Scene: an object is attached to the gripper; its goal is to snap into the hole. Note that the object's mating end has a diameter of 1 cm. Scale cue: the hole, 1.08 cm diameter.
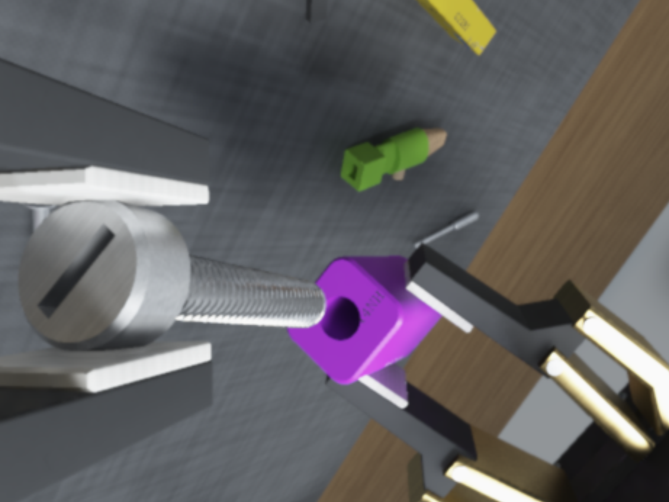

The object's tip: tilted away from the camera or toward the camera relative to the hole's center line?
Away
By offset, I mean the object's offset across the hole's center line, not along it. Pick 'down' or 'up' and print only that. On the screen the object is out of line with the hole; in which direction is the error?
up
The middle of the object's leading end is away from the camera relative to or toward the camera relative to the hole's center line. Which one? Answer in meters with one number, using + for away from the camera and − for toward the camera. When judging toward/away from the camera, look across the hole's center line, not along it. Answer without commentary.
-0.0038
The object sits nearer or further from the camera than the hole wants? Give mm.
Nearer, 3.8 mm.
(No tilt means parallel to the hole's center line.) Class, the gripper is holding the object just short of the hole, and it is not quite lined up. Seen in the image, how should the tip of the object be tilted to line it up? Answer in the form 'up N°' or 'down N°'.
up 8.0°
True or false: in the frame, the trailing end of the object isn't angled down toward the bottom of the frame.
True
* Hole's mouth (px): (339, 318)
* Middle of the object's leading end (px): (305, 304)
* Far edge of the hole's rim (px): (319, 322)
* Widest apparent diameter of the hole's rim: 45 px
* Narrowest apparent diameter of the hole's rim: 41 px
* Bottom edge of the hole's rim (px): (344, 340)
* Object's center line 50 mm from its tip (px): (132, 279)
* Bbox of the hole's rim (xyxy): [319, 296, 360, 340]
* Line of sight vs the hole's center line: 25.1°
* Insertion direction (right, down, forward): [0.25, 0.01, 0.97]
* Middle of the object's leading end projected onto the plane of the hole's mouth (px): (350, 297)
